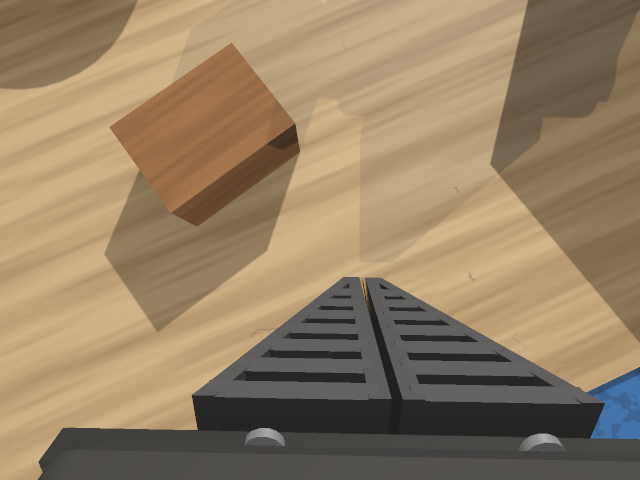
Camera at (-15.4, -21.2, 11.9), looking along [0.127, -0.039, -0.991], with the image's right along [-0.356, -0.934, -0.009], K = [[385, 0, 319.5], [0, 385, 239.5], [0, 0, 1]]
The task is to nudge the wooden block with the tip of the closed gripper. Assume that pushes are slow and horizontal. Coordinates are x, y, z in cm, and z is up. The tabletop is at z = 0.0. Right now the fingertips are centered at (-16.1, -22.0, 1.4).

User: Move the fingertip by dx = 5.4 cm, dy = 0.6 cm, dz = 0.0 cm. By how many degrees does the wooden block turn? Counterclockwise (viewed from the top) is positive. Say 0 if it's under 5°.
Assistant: 26

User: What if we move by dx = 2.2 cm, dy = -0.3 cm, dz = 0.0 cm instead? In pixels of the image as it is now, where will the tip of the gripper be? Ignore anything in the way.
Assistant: (339, 222)

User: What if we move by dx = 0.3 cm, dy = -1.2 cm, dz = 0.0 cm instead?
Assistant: (397, 275)

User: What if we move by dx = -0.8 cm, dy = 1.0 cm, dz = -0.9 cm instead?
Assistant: (335, 340)

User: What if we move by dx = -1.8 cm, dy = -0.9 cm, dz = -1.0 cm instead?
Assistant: (408, 348)
